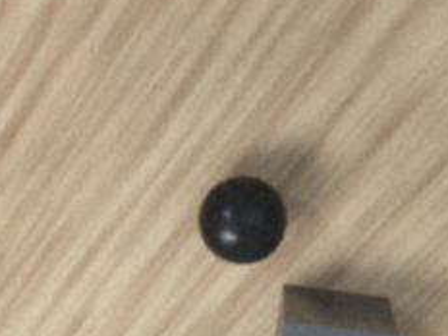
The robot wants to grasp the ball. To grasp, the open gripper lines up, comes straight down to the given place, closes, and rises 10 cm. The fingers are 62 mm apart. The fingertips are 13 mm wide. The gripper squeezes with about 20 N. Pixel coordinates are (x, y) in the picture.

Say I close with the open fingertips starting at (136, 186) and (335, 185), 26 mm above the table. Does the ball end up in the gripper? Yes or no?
No
